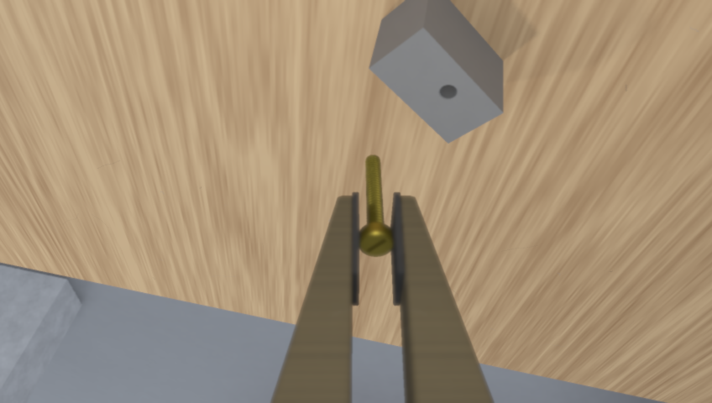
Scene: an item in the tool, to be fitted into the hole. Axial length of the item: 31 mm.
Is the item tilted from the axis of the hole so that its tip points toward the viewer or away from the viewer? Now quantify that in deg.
Away, 10 deg

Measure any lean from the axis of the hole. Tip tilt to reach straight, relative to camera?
10° toward the camera.

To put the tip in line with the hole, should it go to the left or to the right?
Right

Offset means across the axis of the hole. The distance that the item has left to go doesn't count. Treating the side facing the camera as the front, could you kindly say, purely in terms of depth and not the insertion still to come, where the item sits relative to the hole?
In front of it
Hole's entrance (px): (448, 92)
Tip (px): (372, 160)
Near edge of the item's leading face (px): (373, 154)
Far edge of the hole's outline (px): (447, 99)
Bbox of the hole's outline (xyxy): [439, 85, 457, 99]
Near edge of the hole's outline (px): (449, 85)
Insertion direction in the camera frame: [0.17, -0.75, 0.64]
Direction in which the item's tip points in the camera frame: [0.00, -0.65, 0.76]
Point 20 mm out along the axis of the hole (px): (444, 135)
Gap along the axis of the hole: 42 mm
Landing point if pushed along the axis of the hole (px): (393, 65)
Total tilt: 13 deg
